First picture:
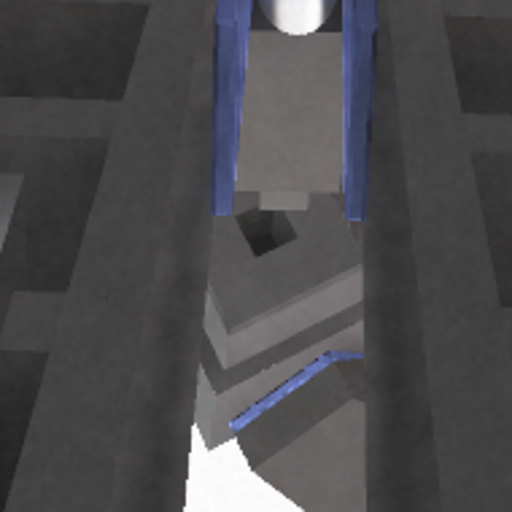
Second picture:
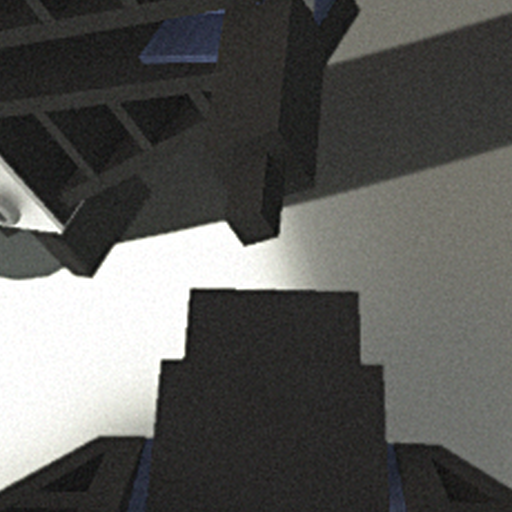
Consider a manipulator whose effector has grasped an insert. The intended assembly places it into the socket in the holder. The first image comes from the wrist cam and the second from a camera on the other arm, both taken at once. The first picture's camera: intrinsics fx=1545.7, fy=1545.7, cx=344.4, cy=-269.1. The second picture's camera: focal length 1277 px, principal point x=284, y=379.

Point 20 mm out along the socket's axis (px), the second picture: x=277, y=161
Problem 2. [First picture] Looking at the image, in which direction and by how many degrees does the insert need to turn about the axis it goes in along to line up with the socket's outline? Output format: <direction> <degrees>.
counterclockwise 28
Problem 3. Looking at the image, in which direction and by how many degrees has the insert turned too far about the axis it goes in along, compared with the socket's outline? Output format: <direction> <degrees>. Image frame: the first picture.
clockwise 28
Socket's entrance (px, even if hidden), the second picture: x=272, y=337
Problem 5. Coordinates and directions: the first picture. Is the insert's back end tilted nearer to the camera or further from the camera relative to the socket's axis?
Further
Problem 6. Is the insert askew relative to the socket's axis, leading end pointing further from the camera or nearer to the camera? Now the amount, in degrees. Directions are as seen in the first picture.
Nearer, 2°
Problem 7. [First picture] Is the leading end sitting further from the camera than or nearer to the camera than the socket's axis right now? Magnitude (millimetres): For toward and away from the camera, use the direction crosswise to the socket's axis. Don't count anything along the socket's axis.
Nearer, 1.9 mm
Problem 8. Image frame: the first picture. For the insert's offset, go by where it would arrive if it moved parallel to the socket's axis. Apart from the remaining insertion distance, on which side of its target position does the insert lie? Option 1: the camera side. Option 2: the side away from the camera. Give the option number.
1
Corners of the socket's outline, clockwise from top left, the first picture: x=234, y=216, x=276, y=196, x=298, y=237, x=255, y=258
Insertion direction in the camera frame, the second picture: [-0.02, 0.81, -0.59]
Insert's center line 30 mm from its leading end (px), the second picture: x=276, y=15
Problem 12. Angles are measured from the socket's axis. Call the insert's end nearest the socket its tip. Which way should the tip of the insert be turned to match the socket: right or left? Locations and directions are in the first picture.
Left
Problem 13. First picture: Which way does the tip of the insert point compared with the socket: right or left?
Right
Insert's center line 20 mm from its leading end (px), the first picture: x=292, y=50
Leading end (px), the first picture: x=283, y=189
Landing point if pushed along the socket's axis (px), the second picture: x=247, y=340
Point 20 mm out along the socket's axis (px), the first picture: x=284, y=115
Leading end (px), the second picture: x=251, y=230
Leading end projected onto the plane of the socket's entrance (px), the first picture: x=272, y=251
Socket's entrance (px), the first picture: x=266, y=227
